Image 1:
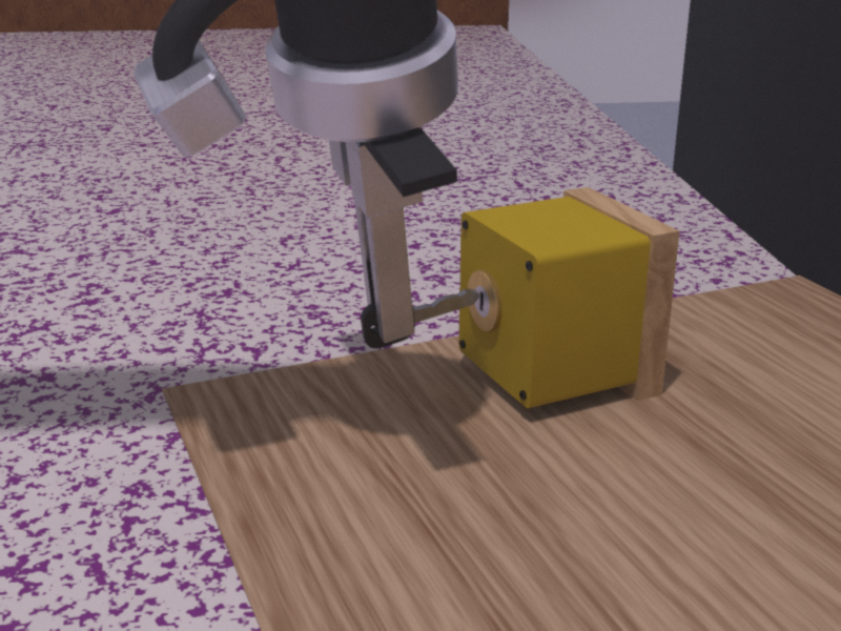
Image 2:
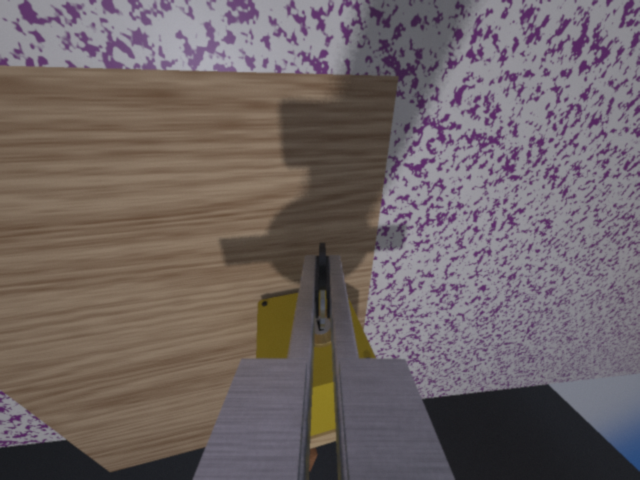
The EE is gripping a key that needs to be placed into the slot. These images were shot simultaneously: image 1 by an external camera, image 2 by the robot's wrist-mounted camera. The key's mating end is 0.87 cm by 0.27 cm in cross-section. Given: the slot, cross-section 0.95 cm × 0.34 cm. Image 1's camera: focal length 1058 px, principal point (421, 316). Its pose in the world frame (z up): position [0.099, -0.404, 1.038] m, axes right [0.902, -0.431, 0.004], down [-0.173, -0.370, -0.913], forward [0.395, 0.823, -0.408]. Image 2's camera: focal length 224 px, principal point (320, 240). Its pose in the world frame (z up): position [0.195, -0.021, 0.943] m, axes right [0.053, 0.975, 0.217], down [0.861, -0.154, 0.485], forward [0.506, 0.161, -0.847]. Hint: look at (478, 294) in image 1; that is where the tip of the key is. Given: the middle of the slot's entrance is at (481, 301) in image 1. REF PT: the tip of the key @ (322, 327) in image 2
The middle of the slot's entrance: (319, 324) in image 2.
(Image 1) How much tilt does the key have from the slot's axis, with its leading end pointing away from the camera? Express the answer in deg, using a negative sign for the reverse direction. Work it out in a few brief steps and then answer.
If it were straight, the key would be seen about 64° from end-on
It's seen about 72° from end-on
Its rear end leans 72 - 64 = 8° farther from the camera, so its leading end points closer to the camera
=> -8

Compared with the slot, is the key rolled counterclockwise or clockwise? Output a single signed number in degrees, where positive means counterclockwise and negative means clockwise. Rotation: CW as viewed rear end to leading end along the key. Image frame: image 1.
-13

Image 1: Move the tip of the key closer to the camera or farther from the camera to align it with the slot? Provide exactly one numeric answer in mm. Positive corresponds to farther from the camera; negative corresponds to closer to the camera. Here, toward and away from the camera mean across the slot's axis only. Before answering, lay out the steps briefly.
Image 1: leading end at (478, 294), slot at (481, 301)
Image 2: leading end at (322, 327), slot at (319, 324)
Let g be the gap along the axis, d the offset away from image 1's camera, and s the offset downward in image 1
s ≈ -3.7 mm
In image 1 it looks 1.0 mm out along the axis: 0.89 g + 0.45 d = 1.0
In image 2 it looks 1.7 mm across the axis (right is positive): 0.82 d - 0.57 s = 1.7
Solving: g = 1.4 mm, d = -0.5 mm
=> +0.5

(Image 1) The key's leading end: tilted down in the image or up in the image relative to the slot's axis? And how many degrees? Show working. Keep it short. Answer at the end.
Leading end at (478, 294)
50 mm back along its center line: (378, 325)
If it were straight, that would be at (379, 312)
The difference has a component of 12.4 px down in the image
At about 2.22 px/mm, that's 12.4 / 2.22 = 5.6 mm
Its rear end leans asin(5.6 / 50) = 6° that way, so its leading end points up in the image
=> Up, 6 deg
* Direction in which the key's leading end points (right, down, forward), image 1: [0.92, -0.29, 0.25]
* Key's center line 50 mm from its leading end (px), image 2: (322, 258)
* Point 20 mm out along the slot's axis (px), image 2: (318, 303)
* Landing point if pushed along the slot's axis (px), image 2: (322, 328)
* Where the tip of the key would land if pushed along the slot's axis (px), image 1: (480, 293)
